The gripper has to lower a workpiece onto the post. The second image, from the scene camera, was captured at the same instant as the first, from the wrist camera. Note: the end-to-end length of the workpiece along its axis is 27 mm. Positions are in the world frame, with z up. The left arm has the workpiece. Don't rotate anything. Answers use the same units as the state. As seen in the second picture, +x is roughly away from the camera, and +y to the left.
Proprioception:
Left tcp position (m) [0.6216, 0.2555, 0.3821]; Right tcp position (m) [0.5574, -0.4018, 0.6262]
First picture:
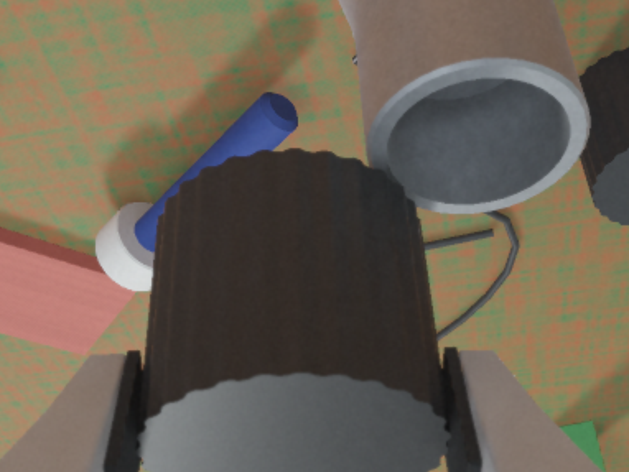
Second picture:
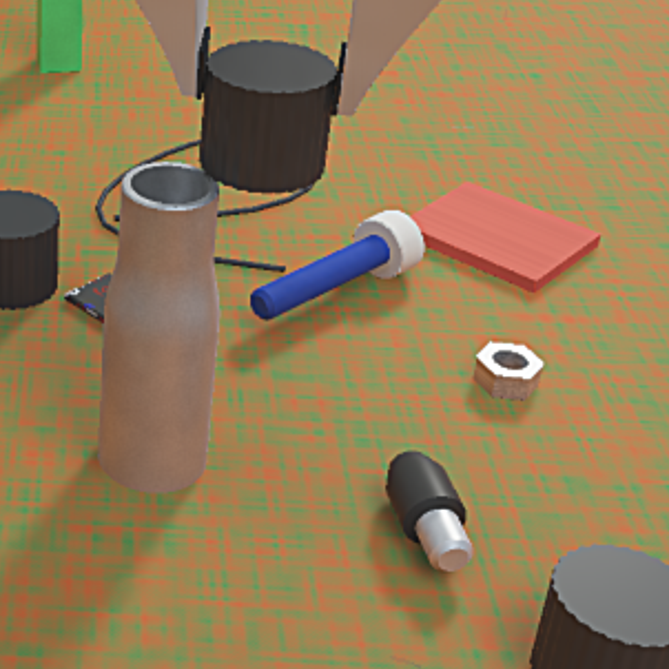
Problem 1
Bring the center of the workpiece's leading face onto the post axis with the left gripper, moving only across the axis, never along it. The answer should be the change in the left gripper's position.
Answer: [-0.0107, 0.0223, 0.0000]
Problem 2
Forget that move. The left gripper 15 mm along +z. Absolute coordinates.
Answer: [0.6216, 0.2555, 0.3971]
